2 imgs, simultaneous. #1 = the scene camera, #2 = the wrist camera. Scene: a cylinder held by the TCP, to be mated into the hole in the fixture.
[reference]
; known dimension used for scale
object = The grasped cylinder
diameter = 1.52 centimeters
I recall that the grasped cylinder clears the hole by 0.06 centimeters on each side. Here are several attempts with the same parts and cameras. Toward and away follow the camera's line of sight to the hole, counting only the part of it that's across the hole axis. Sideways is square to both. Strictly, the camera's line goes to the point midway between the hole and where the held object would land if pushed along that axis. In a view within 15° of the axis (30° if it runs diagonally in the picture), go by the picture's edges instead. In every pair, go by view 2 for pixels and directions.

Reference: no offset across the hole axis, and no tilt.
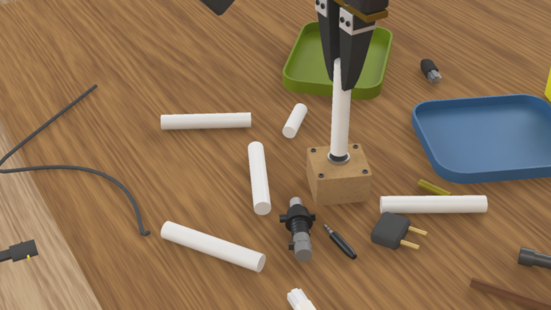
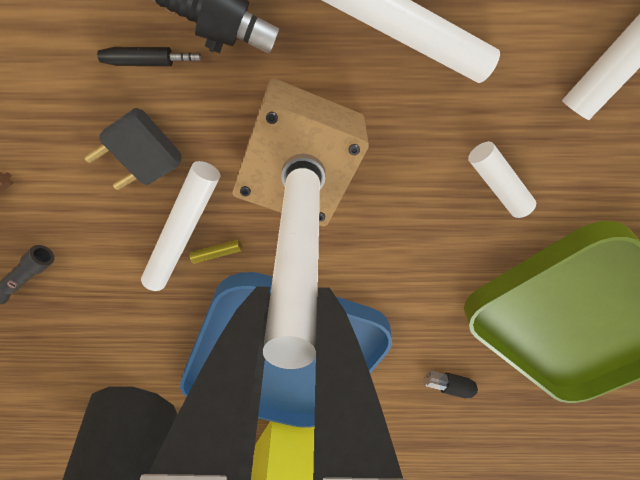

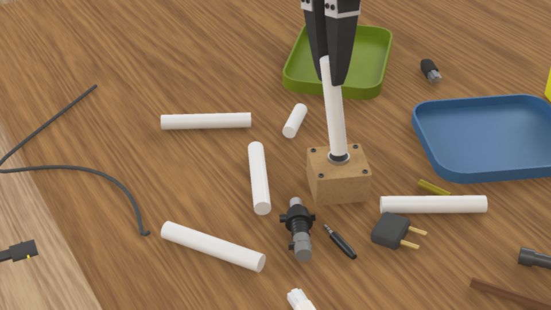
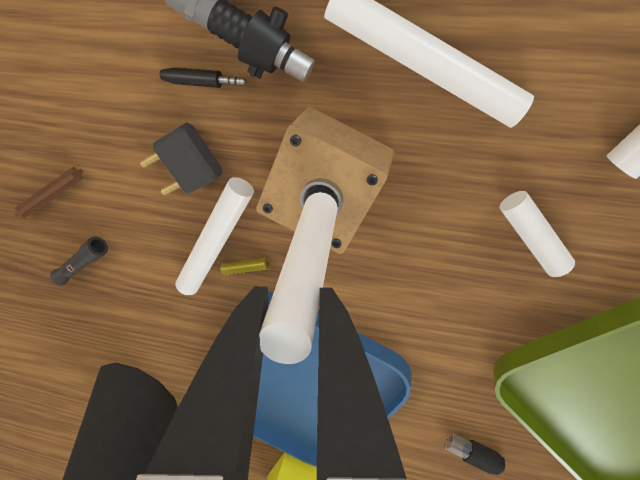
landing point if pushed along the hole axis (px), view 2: [322, 204]
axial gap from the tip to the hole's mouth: 4 mm
